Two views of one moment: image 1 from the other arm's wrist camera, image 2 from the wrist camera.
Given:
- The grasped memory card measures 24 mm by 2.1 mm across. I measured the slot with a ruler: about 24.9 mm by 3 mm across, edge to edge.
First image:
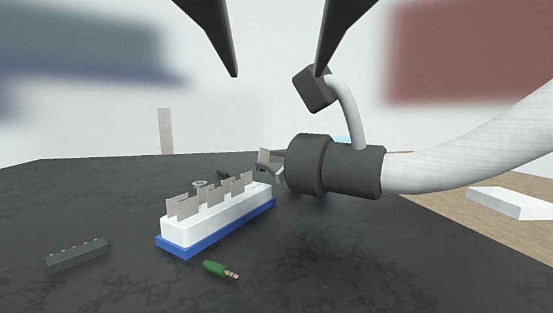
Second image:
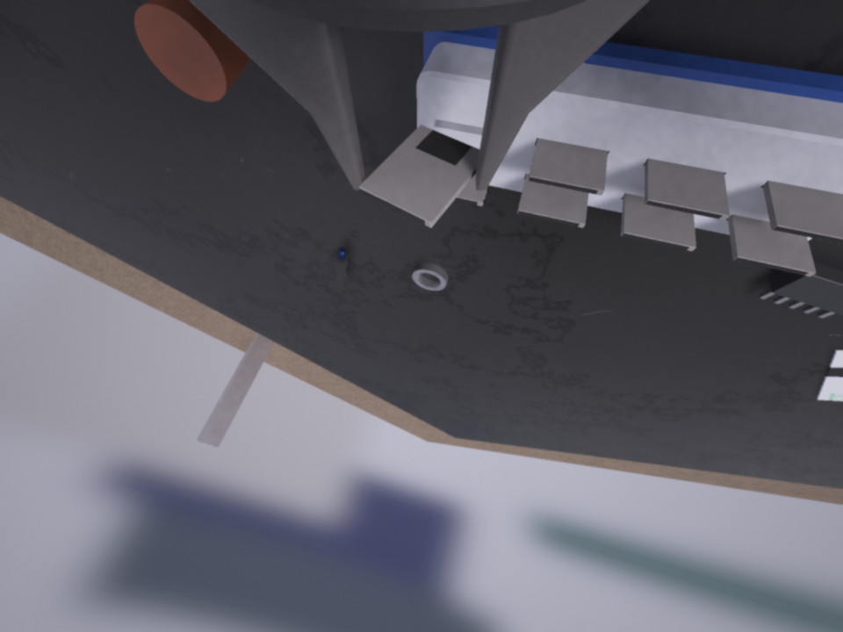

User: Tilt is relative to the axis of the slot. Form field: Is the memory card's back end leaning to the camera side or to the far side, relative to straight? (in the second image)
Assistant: The back end leans 5° to the far side.
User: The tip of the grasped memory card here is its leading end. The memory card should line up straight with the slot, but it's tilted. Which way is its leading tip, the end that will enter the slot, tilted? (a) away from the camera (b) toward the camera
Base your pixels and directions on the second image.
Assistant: b
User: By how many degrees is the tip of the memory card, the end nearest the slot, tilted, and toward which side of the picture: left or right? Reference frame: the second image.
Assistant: 16° to the right
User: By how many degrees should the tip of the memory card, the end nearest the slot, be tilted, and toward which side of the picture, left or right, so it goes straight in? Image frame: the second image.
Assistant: 16° to the left
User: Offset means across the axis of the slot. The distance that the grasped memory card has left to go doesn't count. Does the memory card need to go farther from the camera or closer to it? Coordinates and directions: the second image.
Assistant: Farther from the camera, by 11.1 mm.
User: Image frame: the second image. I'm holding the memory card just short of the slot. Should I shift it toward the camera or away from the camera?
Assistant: I should shift it away from the camera.
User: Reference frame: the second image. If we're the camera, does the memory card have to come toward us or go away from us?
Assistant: away from us
